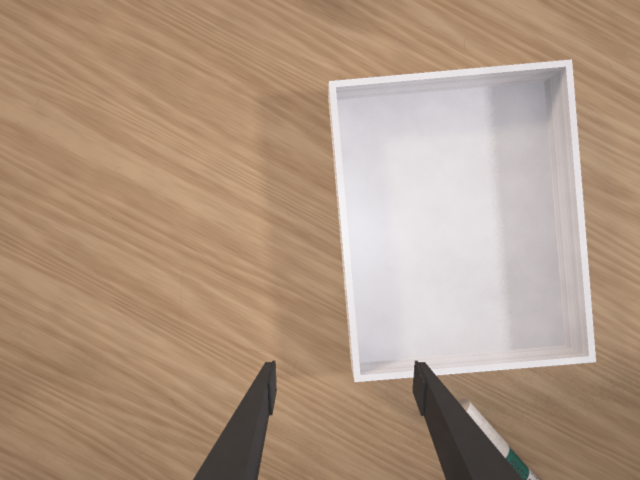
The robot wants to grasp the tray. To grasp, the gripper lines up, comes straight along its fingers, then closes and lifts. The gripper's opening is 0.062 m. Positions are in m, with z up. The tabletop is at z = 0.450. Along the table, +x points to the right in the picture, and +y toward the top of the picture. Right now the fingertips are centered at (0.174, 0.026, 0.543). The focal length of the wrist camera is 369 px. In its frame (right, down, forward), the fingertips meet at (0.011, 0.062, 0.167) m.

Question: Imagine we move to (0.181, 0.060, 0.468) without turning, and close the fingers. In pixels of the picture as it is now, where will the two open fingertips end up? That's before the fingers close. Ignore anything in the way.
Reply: (301, 280) and (396, 280)

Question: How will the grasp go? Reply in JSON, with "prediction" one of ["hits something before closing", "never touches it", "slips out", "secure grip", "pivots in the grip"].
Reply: {"prediction": "secure grip"}

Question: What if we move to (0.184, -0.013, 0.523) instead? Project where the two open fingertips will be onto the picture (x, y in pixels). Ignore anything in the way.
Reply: (301, 437) and (423, 437)

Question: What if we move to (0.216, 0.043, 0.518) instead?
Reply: (363, 324) and (482, 324)
